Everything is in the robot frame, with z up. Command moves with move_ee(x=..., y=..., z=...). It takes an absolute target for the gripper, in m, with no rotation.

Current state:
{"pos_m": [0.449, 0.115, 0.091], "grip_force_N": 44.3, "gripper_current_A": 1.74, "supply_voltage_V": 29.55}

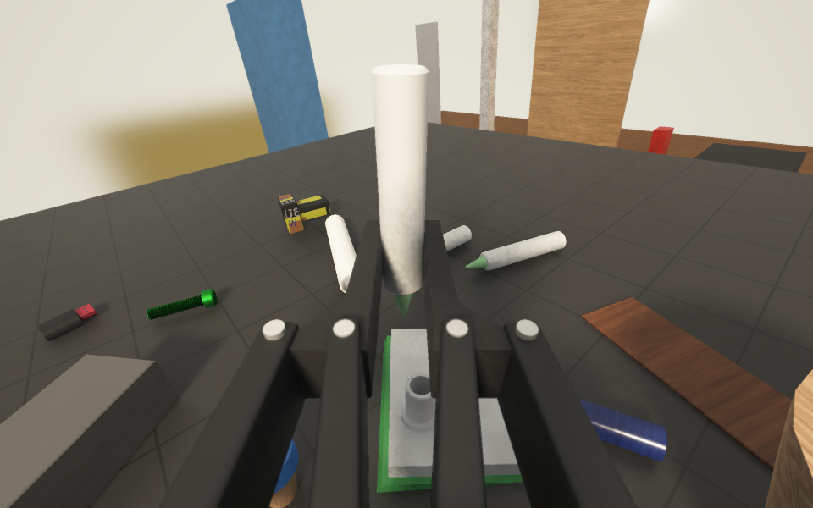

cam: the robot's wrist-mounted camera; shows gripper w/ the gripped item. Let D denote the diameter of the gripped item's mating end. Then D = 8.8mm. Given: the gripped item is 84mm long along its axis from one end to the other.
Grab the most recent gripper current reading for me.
1.74 A
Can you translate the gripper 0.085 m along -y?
move_ee(x=0.449, y=0.030, z=0.091)
